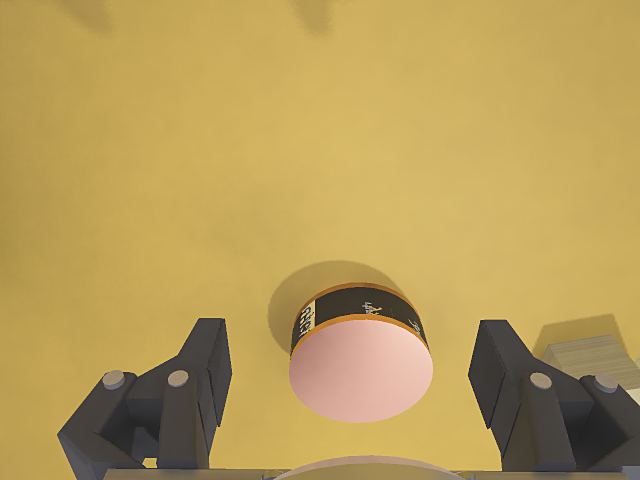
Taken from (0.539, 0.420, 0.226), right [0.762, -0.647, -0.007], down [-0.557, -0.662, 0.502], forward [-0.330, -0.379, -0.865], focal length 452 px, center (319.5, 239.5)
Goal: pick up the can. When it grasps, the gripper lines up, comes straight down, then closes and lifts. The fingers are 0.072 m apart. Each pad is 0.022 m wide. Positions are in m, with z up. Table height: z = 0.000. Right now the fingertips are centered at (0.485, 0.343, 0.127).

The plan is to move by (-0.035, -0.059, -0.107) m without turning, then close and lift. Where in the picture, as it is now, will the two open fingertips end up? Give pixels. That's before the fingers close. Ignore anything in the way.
(294, 303) and (420, 303)

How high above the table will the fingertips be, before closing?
0.020 m

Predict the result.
It slips out as the fingers close.
